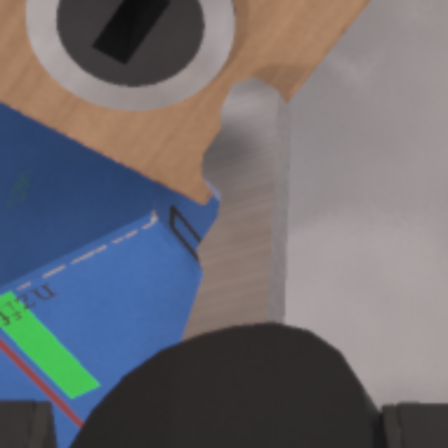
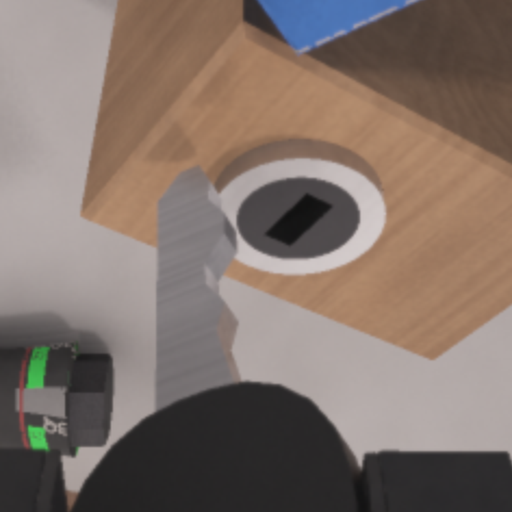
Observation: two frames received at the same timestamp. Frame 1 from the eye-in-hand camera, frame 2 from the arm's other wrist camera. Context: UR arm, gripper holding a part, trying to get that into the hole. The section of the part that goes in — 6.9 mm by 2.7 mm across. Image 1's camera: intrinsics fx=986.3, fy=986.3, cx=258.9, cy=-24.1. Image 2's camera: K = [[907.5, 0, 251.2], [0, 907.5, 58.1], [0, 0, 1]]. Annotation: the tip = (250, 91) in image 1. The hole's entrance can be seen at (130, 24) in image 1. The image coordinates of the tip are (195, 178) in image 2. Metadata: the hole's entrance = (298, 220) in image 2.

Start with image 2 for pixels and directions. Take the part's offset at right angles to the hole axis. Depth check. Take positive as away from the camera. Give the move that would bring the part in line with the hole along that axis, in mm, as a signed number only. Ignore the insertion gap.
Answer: +6.9
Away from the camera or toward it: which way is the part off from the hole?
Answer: toward
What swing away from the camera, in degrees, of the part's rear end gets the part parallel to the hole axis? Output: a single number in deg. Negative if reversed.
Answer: +7
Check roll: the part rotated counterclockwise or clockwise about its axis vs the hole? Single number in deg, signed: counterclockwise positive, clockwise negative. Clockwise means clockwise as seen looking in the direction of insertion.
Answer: -32
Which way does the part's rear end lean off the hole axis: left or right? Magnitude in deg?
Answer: right, 4°
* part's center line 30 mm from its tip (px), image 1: (224, 391)
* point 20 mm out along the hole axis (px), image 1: (102, 166)
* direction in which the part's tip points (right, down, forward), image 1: [0.05, -0.55, 0.83]
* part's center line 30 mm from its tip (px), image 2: (207, 449)
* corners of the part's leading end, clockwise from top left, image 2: (179, 172), (198, 164), (211, 183), (192, 191)
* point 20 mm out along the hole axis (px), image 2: (310, 397)
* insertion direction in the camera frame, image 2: [-0.01, -0.63, 0.77]
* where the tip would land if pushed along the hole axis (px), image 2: (195, 175)
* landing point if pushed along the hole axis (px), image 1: (250, 88)
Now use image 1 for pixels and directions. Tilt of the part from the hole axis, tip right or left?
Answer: right
